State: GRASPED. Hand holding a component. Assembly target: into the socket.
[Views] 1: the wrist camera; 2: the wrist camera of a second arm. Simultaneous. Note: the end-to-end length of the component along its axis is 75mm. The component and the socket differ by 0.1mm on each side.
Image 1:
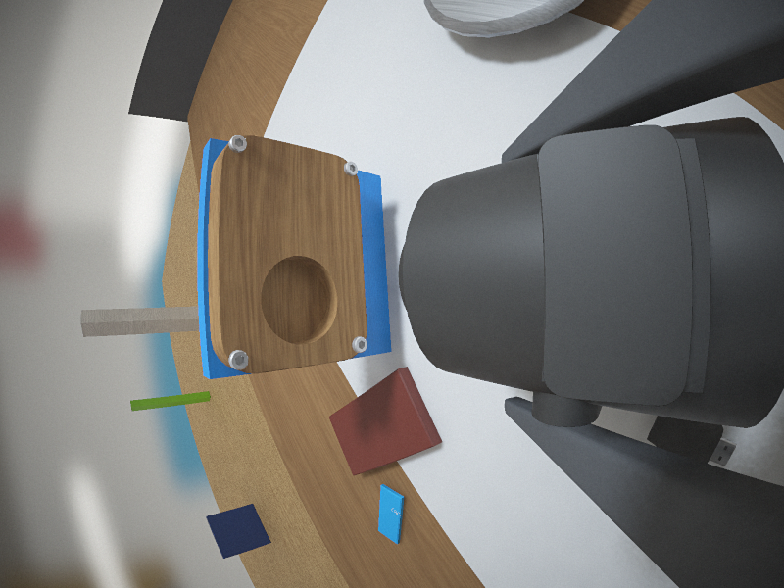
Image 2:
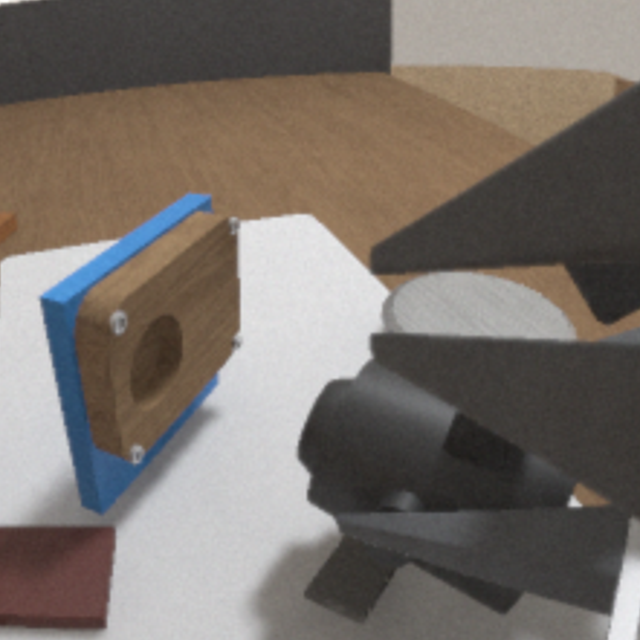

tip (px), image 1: [430, 276]
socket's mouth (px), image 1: [301, 299]
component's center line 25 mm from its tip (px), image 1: [523, 274]
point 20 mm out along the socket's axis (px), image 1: [333, 296]
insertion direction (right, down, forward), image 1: [-0.70, 0.07, 0.71]
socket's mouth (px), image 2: [157, 362]
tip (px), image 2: [317, 419]
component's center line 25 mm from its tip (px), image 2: [392, 453]
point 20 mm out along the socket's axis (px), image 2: [212, 378]
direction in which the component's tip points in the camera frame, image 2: [-0.80, -0.35, 0.49]
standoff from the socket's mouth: 54.4 mm
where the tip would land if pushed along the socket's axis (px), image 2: [163, 374]
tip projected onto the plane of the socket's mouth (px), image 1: [316, 292]
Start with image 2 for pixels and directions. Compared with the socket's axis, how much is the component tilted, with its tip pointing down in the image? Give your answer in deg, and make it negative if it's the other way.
-8
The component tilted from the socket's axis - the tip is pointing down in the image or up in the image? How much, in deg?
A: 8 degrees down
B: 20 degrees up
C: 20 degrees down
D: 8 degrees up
D
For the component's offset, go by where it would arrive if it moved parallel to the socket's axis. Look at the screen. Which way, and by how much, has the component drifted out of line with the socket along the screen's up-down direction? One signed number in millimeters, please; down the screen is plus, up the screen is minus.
+3.2 mm
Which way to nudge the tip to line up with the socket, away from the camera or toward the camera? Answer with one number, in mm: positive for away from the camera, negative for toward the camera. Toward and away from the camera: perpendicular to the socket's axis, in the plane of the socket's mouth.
-6.3
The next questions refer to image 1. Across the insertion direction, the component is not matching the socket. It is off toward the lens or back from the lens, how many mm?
Back from the lens, 6.7 mm.
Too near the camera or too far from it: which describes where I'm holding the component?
Too far from it.
